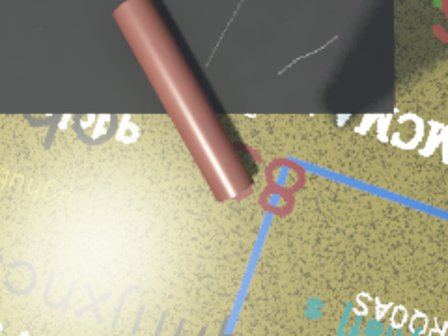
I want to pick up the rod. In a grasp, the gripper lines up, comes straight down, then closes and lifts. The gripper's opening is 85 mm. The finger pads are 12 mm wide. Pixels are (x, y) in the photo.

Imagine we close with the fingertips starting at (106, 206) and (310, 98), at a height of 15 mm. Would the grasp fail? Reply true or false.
true
